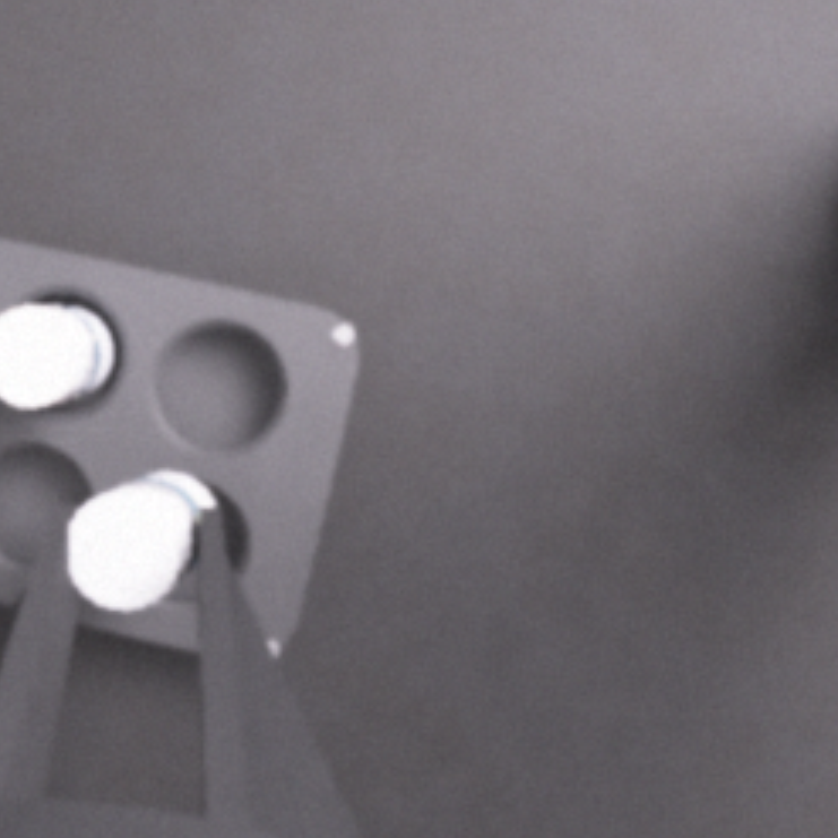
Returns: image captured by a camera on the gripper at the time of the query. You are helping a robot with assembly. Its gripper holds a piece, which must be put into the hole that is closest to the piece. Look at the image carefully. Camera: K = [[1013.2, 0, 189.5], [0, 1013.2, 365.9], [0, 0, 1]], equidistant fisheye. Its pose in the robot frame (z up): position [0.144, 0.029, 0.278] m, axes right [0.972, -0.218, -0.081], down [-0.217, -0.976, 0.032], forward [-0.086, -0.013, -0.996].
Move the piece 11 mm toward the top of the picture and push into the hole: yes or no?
No. That move goes the wrong way. Tilt the piece's back end 5° right and 3° toward the bottom of the picture, pivoting on its leading end. Move the piece 11 mm toward the bottom of the picture. Then slide it straight in.

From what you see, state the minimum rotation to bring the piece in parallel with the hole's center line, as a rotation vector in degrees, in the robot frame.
[5, 4, 0]

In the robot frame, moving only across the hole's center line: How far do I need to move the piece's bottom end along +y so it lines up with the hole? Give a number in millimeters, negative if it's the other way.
-10

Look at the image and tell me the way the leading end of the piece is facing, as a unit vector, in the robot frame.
[0.08, -0.08, -0.99]

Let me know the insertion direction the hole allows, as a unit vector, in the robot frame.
[0.00, 0.00, -1.00]

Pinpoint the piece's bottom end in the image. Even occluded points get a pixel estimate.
(170, 521)

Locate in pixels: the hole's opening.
(182, 545)

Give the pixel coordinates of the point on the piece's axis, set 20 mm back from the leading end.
(152, 532)

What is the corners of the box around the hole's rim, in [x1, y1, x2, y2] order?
[122, 485, 243, 603]

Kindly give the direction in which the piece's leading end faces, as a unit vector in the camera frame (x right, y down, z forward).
[0.17, 0.03, 0.98]

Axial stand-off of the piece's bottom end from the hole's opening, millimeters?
Can't tell exactly when looking along the axis: about 13 to 41 mm. A side view would help.

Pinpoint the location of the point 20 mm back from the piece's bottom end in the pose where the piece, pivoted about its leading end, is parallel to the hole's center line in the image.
(161, 538)

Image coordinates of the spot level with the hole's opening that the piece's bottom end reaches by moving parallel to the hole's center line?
(179, 505)
